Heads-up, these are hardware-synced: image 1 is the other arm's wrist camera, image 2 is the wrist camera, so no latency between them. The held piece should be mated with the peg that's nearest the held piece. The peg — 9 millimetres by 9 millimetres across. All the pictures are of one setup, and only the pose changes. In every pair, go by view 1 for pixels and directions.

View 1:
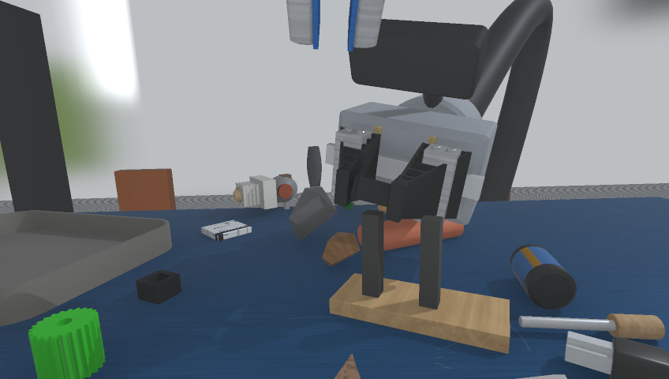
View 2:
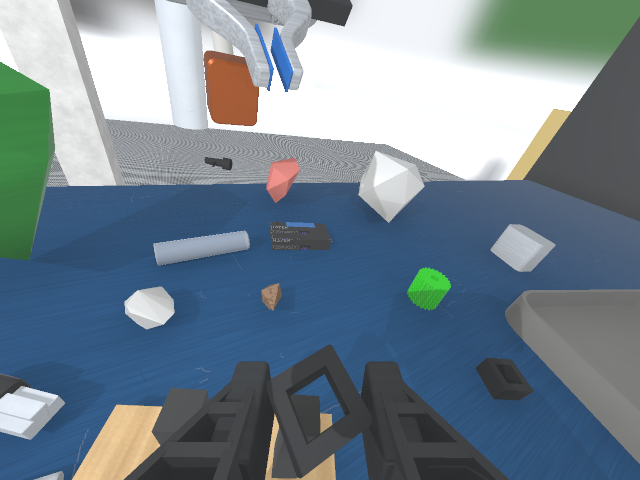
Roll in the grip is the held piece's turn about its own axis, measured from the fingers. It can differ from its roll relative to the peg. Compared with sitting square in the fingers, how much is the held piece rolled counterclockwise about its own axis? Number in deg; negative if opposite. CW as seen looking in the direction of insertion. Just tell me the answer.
29
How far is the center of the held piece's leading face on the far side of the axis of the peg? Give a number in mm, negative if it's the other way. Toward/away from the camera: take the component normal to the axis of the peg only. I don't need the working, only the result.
0.8
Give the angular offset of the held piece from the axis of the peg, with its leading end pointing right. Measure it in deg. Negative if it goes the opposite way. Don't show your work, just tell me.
-15
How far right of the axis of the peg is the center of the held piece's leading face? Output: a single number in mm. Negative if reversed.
-2.5
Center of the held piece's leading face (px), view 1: (367, 201)
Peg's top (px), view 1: (372, 212)

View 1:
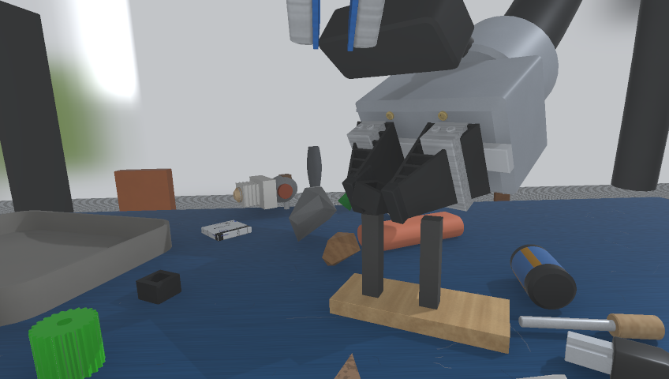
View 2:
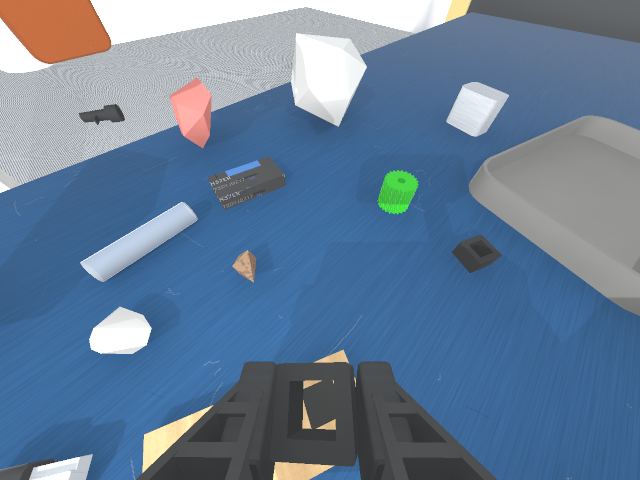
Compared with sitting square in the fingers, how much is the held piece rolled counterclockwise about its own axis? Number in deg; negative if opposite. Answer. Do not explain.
1
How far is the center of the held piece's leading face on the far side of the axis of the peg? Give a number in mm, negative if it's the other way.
0.2
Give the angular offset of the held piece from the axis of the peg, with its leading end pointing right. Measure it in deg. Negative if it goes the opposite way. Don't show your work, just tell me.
-14
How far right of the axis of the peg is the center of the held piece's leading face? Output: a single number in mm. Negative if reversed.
0.3
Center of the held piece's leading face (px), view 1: (373, 207)
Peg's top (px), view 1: (372, 212)

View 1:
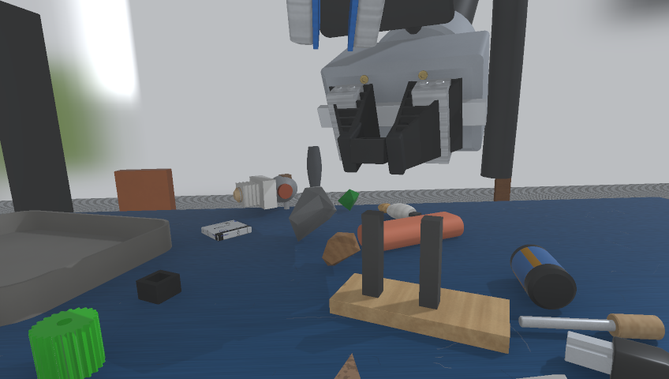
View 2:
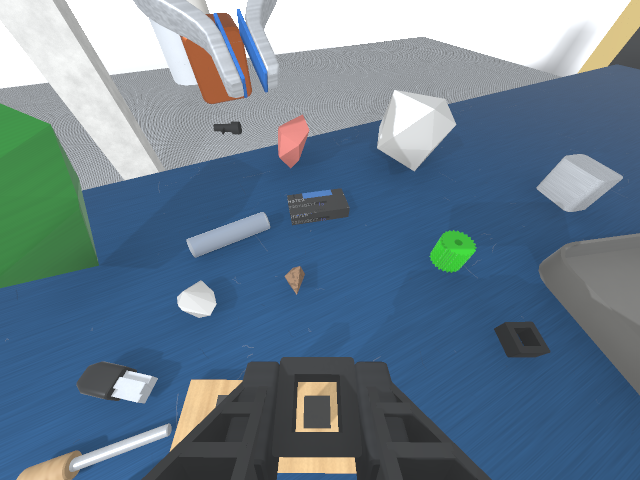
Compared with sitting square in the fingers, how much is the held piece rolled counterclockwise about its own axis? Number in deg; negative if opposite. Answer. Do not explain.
0
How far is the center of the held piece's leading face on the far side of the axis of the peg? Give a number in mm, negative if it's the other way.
0.0
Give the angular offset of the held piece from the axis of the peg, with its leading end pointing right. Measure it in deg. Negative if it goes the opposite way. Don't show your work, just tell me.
0
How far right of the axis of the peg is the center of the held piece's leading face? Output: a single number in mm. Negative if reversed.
0.0
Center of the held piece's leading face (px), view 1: (372, 161)
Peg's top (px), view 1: (372, 212)
